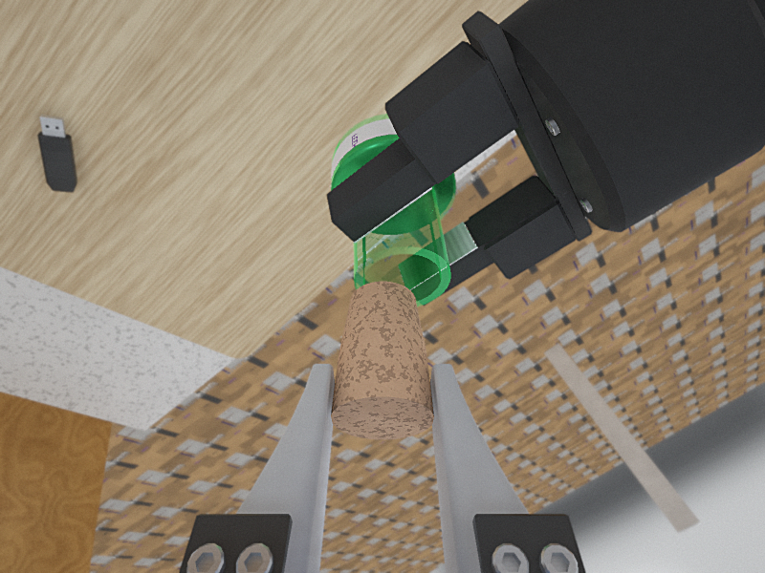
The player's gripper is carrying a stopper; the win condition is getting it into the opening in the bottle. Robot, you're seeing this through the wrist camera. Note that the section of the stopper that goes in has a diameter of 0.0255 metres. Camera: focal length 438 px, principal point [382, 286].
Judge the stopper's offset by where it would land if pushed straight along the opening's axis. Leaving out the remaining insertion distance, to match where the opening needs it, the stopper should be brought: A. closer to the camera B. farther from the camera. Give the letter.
B
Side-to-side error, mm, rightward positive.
-6.9 mm
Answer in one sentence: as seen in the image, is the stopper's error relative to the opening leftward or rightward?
Its error is leftward.
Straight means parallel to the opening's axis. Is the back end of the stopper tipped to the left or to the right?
left
